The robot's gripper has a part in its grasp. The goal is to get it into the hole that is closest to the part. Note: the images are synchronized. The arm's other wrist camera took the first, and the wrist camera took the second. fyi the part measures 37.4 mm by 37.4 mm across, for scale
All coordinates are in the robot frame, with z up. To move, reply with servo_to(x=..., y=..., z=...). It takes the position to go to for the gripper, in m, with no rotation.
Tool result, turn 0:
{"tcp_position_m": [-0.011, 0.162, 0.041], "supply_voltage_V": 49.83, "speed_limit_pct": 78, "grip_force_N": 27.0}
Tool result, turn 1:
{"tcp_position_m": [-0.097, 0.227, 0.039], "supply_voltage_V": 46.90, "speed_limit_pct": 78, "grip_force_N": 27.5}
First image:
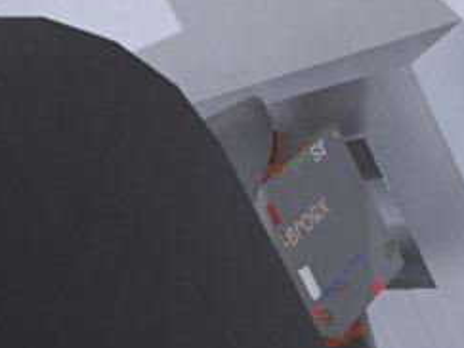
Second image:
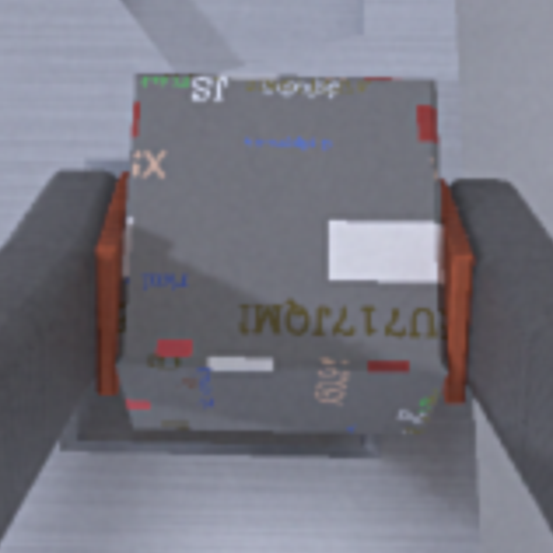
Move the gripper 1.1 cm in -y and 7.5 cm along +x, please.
servo_to(x=-0.022, y=0.216, z=0.039)
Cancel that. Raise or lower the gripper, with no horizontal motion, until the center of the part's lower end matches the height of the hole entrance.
servo_to(x=-0.097, y=0.227, z=0.036)
